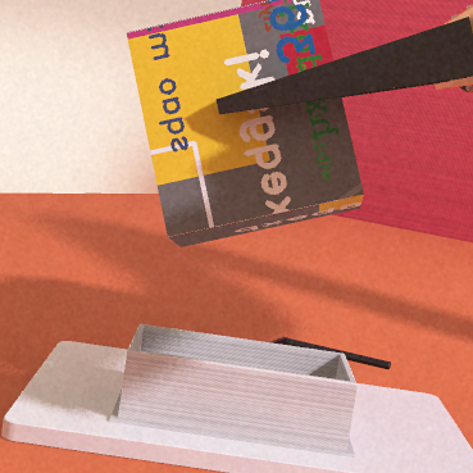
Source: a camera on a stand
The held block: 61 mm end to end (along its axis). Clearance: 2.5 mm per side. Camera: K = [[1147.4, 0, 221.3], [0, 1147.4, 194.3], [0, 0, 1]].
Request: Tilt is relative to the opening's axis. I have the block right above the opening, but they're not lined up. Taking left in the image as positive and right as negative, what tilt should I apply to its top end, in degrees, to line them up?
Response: -21°

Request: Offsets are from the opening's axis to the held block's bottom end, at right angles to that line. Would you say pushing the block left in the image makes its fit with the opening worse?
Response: No

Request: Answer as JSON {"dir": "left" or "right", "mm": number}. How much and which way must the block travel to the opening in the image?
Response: {"dir": "left", "mm": 1.8}

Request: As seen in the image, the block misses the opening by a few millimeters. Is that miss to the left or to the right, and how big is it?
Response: To the right, 1.8 mm

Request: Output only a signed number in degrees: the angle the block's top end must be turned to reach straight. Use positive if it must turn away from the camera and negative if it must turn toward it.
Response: -13

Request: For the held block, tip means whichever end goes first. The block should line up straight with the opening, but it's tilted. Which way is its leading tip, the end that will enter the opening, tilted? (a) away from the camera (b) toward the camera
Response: b
